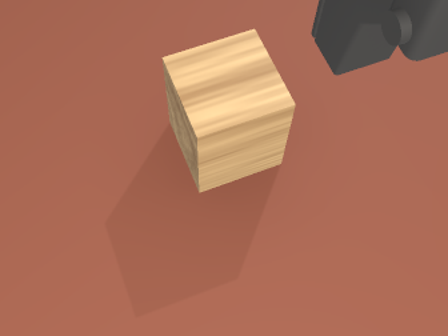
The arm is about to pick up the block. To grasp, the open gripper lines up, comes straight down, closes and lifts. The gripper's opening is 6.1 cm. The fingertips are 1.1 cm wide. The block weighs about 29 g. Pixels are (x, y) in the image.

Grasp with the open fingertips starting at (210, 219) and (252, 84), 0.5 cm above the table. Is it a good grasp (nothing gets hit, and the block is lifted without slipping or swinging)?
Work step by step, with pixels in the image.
Way in: clear.
The fingers overlap it by 3.7 cm from their tips.
Width at the pads: 4.5 cm
Once gripped, the pads press on it about 10° from head-on.
Weight: about 29 g
Center of mass: (225, 114), 0.5 cm horizontally from the middle of where it's gripped
The pads can hold that.
Answer: Yes.
